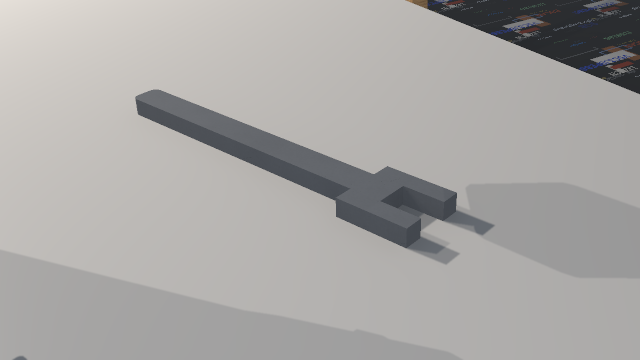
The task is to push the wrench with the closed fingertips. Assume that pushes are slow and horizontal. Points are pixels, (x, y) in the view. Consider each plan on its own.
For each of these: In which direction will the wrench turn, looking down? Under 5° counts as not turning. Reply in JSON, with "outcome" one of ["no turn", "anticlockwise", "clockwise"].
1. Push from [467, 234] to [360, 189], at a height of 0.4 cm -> {"outcome": "no turn"}
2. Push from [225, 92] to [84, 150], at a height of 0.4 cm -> {"outcome": "anticlockwise"}
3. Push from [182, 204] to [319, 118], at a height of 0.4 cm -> {"outcome": "clockwise"}
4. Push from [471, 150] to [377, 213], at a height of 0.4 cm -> {"outcome": "clockwise"}
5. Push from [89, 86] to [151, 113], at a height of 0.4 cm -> {"outcome": "no turn"}
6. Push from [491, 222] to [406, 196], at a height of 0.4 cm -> {"outcome": "no turn"}
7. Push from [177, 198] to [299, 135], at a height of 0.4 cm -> {"outcome": "clockwise"}
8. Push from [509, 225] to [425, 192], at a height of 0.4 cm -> {"outcome": "no turn"}
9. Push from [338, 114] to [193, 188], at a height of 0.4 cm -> {"outcome": "anticlockwise"}
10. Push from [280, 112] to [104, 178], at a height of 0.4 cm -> {"outcome": "anticlockwise"}
